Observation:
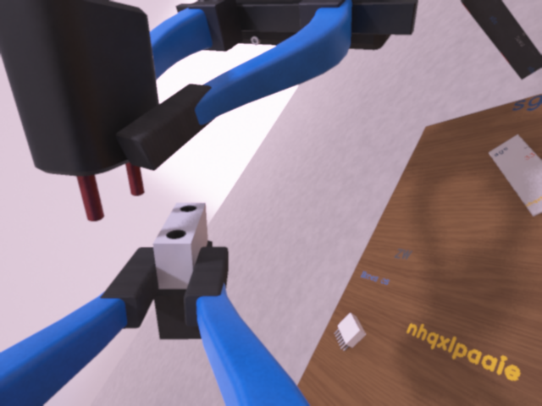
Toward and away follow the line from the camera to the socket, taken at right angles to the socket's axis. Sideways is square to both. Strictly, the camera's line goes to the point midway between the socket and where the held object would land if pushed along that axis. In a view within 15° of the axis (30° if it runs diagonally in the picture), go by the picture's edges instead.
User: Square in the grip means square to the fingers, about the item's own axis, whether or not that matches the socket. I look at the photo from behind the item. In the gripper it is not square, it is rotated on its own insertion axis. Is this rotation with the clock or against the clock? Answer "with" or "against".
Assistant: against
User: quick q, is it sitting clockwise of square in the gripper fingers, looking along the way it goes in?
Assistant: no
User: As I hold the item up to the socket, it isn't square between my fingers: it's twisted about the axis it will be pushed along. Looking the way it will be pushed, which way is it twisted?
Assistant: Counterclockwise
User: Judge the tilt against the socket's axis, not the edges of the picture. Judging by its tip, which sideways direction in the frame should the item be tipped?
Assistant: Left
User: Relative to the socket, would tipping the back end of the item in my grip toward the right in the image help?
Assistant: Yes
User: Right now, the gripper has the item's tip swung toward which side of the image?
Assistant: Right
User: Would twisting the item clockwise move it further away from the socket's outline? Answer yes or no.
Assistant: Yes
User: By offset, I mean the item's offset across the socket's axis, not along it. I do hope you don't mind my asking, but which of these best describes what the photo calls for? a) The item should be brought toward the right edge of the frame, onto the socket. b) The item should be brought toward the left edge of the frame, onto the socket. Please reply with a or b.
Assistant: a
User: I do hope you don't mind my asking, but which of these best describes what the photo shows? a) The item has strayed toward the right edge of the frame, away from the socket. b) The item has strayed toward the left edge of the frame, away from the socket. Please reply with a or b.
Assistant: b
